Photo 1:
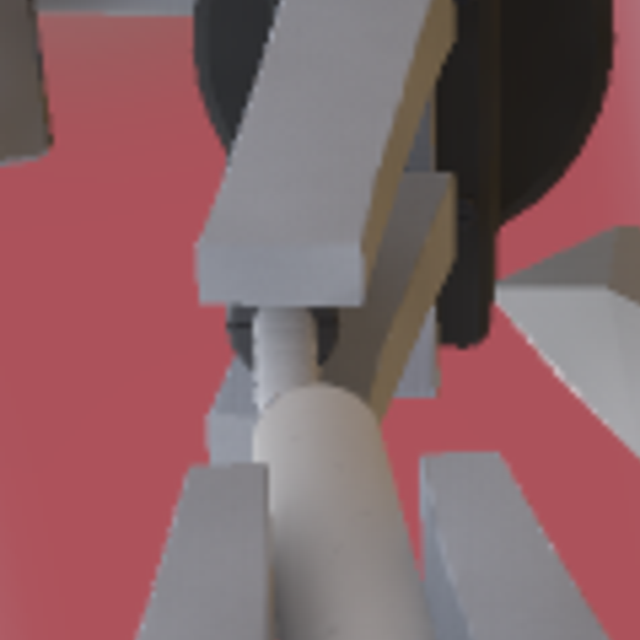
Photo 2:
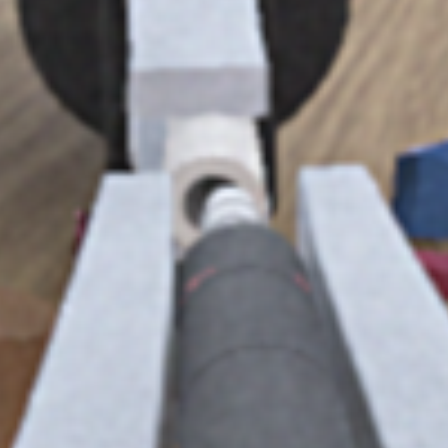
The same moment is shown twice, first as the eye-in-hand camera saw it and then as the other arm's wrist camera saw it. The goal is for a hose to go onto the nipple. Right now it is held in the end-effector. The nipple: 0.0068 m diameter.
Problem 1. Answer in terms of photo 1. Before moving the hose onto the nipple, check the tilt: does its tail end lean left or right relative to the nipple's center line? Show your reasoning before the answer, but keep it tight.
Leading end at [316, 443]
30 mm back along its center line: [347, 594]
If it were straight, that would be at [331, 587]
The difference has a component of 14.8 px right
At about 12.28 px/mm, that's 14.8 / 12.28 = 1.2 mm
Its tail end leans asin(1.2 / 30) = 2° that way, so its leading end points left
Answer: Right
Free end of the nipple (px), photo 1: [290, 416]
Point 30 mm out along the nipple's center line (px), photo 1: [300, 547]
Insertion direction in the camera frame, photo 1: [-0.02, -0.45, 0.89]
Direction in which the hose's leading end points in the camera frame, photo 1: [-0.06, -0.47, 0.88]
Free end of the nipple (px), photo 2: [230, 211]
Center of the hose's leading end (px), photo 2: [213, 205]
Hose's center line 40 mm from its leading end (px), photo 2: [211, 139]
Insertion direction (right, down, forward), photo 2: [0.01, 0.30, -0.95]
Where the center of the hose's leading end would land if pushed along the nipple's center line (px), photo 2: [216, 231]
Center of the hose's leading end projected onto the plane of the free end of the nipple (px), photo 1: [312, 400]

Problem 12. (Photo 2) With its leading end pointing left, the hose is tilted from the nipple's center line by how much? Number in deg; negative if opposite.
+1
